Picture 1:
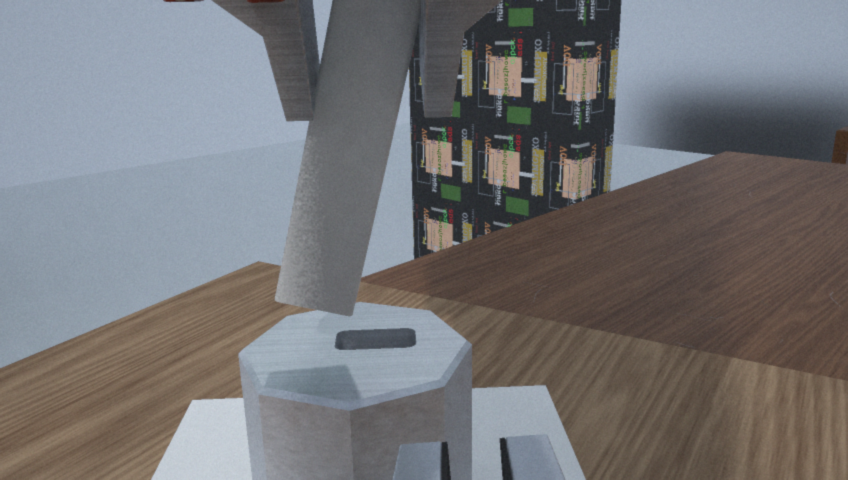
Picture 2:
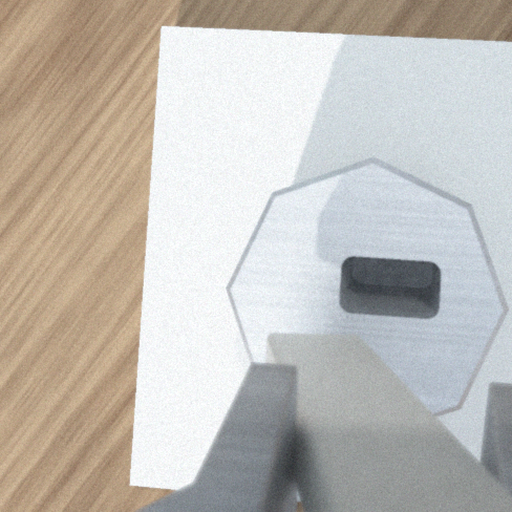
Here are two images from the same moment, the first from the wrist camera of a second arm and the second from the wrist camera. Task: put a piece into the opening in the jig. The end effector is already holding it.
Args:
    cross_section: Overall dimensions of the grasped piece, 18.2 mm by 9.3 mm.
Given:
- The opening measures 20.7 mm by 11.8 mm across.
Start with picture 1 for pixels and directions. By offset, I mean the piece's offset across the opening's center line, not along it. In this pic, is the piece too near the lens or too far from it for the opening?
Too near
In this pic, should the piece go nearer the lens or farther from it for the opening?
Farther
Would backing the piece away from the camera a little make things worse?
No
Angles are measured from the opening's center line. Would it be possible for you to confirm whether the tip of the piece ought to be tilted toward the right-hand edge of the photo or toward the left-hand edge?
It ought to be tilted toward the right-hand edge.
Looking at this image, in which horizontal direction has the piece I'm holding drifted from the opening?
To the left.
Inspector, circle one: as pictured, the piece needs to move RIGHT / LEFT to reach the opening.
Right
